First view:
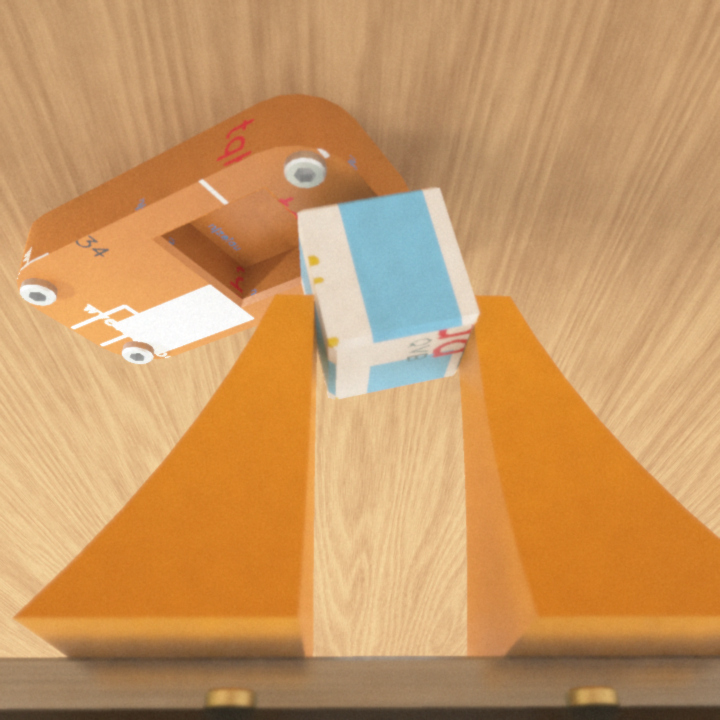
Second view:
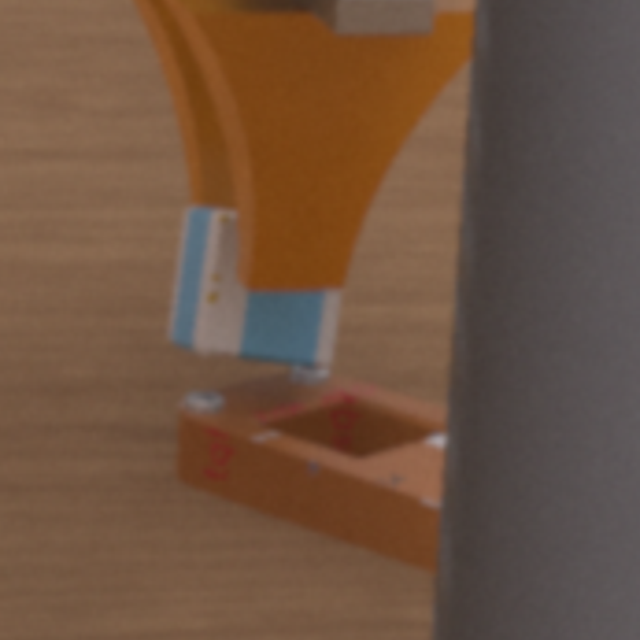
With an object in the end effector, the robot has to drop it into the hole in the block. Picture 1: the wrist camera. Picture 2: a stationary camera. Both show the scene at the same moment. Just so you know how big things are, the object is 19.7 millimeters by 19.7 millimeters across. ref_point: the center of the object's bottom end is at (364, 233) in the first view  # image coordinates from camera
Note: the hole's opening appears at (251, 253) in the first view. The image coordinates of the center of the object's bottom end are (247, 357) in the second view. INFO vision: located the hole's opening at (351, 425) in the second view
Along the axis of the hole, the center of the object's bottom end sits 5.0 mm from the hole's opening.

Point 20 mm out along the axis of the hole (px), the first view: (243, 360)
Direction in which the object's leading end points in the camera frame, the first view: [-0.23, -0.90, 0.37]
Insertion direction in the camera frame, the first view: [-0.01, -0.86, 0.51]
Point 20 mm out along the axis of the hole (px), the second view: (360, 293)
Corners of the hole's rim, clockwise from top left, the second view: (251, 420), (344, 394), (450, 429), (358, 456)
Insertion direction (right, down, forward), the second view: [-0.04, 0.95, 0.32]
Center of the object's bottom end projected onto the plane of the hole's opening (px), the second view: (245, 389)
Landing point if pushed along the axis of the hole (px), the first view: (364, 207)

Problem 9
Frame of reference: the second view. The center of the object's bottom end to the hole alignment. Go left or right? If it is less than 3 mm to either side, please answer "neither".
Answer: Right

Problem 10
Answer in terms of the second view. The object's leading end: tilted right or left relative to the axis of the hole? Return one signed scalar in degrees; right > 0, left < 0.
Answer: -4

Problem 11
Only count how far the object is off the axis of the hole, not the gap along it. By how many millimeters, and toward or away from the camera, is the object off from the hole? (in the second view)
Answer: 13.8 mm away from the camera.

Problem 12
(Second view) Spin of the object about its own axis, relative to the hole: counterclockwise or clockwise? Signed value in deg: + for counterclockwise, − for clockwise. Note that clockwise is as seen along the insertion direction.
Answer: -33

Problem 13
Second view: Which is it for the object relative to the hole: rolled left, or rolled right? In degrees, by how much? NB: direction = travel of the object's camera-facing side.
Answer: Left, 33°

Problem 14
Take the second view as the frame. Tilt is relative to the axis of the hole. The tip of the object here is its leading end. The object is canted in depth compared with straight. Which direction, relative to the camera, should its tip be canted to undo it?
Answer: Away from the camera

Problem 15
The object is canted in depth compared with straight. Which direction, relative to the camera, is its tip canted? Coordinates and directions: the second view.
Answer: Toward the camera

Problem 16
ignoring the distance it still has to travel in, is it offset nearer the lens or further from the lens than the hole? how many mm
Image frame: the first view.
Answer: nearer the lens, 12.2 mm

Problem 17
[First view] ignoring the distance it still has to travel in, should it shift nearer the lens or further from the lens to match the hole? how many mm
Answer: further from the lens, 12.2 mm
